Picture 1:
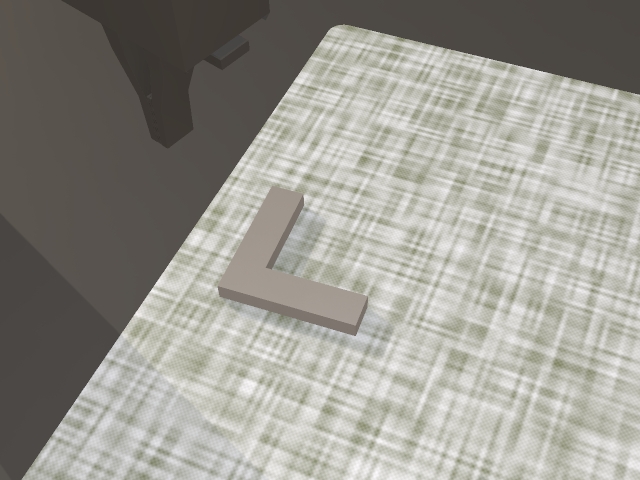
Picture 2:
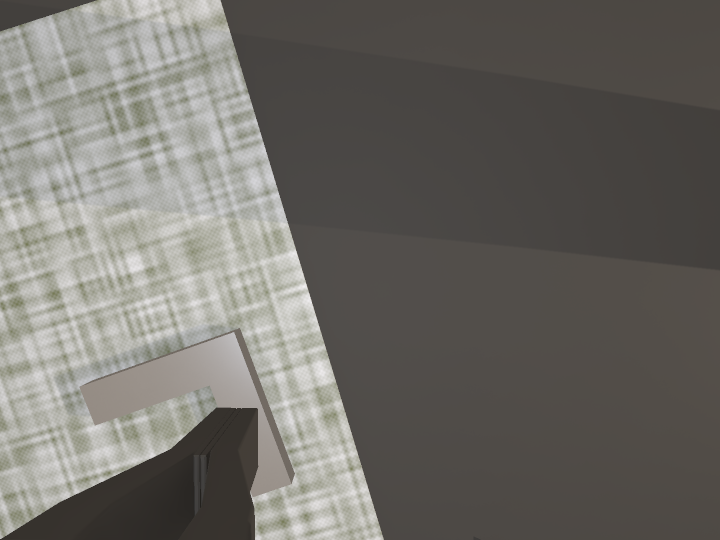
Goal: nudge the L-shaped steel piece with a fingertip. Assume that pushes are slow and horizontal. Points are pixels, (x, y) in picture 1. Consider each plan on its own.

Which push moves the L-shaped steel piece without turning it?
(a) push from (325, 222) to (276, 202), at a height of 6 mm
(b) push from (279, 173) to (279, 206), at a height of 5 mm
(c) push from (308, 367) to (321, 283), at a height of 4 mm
(b)

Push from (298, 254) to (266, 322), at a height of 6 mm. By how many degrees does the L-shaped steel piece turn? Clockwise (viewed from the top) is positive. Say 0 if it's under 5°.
20

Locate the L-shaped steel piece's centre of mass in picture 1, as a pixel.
(282, 267)

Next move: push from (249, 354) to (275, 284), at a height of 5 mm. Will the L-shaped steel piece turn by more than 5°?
No.

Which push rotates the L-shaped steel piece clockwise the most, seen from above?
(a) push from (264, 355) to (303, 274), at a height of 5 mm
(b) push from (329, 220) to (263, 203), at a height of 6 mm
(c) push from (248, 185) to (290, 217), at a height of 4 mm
(c)

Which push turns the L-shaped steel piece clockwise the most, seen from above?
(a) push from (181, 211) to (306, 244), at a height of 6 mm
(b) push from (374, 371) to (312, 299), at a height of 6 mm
(a)
